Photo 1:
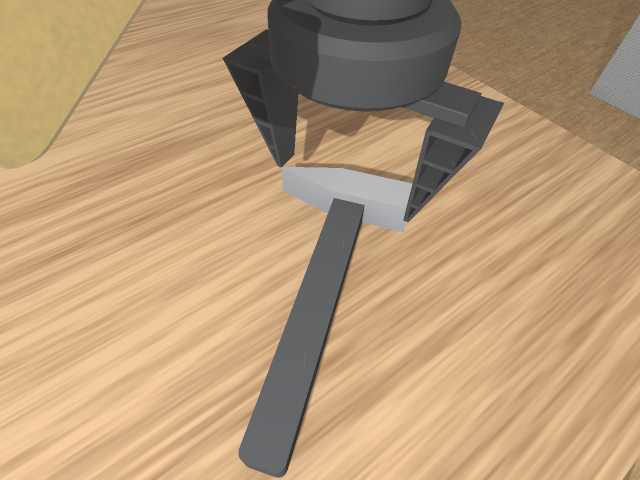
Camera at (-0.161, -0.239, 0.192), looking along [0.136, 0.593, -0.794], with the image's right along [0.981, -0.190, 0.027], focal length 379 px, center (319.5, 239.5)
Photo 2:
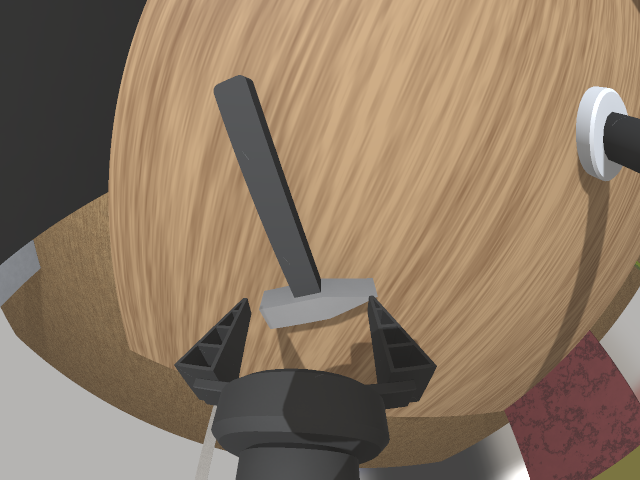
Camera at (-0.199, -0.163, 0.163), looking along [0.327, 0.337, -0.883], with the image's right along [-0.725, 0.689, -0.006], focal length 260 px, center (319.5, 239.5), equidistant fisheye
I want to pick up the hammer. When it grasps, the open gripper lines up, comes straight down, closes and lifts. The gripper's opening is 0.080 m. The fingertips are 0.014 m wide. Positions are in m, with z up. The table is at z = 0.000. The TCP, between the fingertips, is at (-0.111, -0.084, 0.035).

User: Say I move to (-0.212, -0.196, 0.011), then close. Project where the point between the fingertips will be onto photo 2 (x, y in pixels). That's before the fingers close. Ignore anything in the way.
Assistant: (298, 58)

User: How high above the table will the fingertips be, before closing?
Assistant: 0.011 m

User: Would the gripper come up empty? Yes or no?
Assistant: Yes

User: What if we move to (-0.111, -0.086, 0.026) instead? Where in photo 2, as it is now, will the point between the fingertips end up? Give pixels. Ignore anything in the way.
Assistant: (306, 295)

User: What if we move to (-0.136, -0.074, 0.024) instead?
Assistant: (345, 283)

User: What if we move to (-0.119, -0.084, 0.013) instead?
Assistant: (316, 280)

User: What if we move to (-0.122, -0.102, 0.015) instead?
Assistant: (302, 264)
